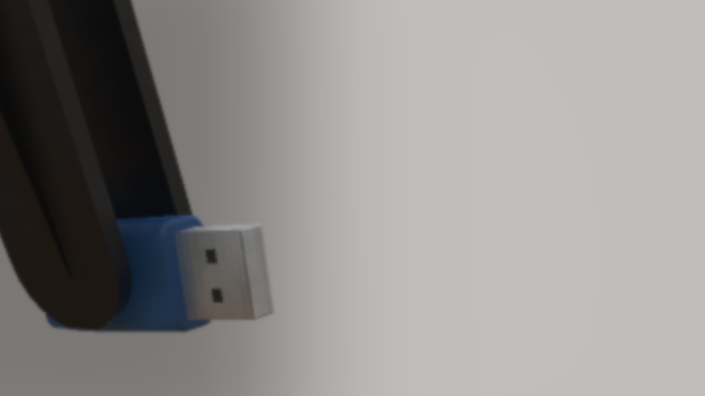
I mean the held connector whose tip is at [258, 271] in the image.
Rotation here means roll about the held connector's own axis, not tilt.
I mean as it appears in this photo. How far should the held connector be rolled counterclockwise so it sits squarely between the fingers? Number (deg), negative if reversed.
14
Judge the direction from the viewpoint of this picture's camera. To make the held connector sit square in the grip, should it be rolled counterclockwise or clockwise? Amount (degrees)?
Counterclockwise, 14°
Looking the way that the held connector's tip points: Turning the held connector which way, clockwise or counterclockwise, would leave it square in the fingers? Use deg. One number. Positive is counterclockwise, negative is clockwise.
-14
